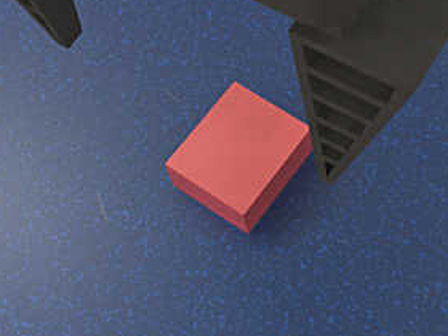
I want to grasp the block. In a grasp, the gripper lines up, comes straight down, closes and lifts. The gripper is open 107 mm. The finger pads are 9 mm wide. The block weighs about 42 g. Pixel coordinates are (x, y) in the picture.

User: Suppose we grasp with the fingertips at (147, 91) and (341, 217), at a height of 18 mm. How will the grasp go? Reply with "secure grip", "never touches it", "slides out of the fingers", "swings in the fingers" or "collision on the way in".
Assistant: secure grip
